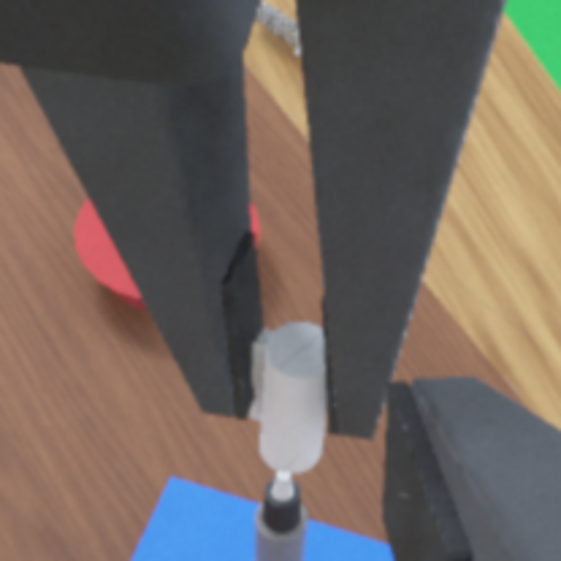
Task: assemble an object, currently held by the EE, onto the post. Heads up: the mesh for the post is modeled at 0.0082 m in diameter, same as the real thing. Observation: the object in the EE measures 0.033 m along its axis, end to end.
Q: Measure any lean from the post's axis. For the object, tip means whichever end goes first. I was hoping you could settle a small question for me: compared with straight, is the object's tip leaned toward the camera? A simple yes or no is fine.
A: No

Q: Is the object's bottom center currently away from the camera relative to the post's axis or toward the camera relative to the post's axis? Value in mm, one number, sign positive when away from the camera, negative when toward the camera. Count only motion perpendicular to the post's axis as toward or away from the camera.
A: -1

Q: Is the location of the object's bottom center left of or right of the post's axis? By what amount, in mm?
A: Right, 1 mm

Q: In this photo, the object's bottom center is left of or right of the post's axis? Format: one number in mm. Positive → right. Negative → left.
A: 1
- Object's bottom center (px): x=290, y=447
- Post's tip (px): x=283, y=474
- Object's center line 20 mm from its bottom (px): x=296, y=391
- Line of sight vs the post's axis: 33.1 degrees
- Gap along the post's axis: 11 mm
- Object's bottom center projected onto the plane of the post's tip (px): x=288, y=477
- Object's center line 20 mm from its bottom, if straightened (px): x=294, y=385
